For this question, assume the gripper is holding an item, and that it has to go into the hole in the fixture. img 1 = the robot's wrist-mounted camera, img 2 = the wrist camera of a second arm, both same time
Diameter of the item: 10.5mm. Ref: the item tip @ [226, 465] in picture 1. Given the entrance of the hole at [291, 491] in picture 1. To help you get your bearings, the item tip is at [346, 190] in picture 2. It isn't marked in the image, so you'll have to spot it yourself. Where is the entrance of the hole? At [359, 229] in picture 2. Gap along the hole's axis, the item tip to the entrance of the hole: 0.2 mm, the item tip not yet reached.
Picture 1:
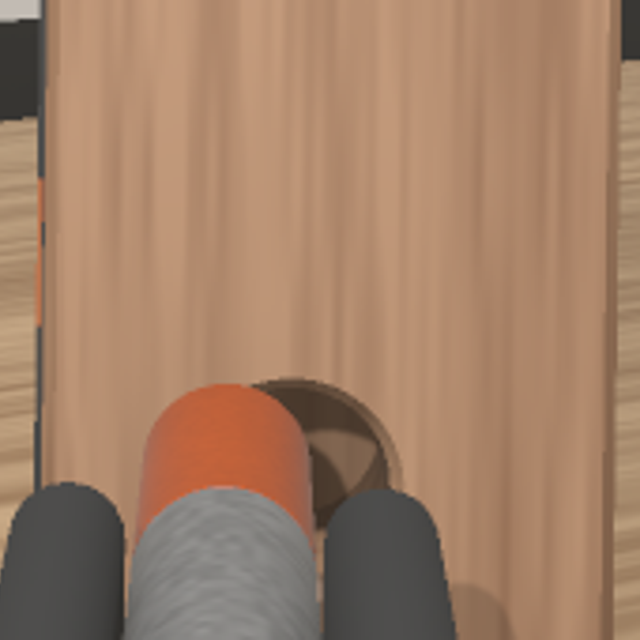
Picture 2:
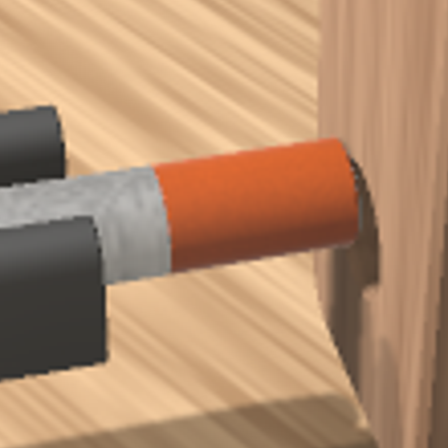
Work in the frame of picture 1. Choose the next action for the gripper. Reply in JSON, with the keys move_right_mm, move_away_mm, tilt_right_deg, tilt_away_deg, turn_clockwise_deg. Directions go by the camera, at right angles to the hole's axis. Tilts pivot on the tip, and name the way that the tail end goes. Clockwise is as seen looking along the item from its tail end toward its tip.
{"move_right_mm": 4.0, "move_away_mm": 1.7, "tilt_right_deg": 0, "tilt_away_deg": 0, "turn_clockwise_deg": 0}
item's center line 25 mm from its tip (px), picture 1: [222, 626]
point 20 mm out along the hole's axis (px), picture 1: [296, 619]
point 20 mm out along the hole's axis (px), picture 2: [155, 262]
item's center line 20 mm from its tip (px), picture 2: [143, 222]
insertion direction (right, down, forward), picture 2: [0.95, -0.18, 0.25]
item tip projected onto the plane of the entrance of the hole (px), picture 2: [347, 190]
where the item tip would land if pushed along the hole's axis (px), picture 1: [226, 464]
